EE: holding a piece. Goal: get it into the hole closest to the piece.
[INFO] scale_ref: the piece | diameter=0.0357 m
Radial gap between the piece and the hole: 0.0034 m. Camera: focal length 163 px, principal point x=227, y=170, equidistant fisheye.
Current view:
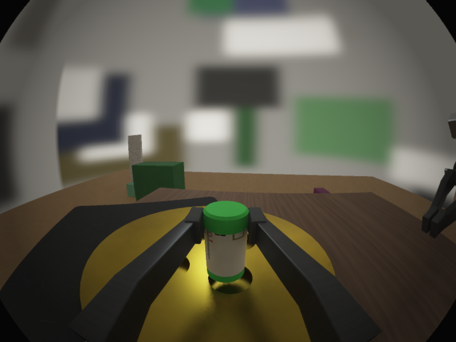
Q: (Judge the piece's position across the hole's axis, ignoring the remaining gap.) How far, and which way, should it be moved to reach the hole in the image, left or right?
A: 4.6 mm right
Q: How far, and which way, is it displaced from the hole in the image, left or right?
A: 4.6 mm left
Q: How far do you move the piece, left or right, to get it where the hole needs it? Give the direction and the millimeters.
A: 4.6 mm right
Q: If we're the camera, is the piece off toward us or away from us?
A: away from us
